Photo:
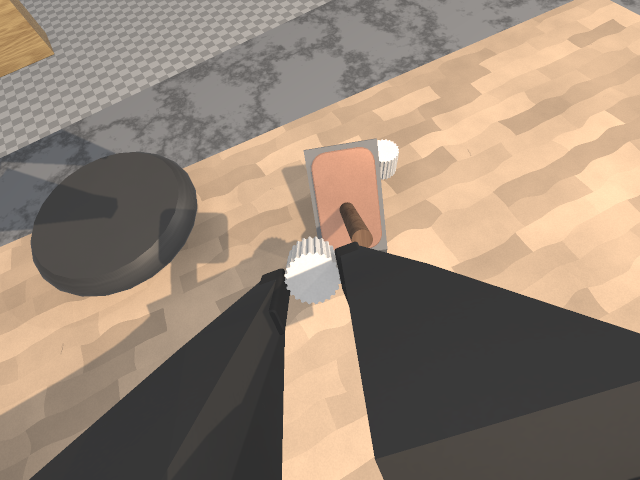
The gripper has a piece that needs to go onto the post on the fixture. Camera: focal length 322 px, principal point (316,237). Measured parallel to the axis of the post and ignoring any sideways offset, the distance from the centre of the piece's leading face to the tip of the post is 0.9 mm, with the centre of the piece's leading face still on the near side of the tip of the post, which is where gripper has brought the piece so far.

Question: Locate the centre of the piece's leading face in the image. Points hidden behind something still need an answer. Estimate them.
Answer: (312,260)
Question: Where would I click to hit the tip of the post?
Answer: (362,239)
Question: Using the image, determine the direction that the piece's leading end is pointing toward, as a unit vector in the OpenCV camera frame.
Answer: [-0.02, -0.30, 0.95]
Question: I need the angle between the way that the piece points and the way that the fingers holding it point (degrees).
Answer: 0°
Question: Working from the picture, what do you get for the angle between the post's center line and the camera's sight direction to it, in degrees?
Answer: 20°
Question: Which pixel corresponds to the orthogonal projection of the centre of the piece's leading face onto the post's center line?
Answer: (362,240)
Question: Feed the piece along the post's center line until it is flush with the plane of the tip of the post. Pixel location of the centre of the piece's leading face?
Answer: (312,259)
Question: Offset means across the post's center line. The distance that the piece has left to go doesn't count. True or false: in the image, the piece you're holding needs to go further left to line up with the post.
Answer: False
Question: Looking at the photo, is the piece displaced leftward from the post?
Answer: Yes
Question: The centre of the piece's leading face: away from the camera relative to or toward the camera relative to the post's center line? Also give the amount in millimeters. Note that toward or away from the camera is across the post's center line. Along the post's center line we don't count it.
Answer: away, 3.4 mm
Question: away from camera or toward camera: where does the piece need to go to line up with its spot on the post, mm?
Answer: toward camera, 3.4 mm
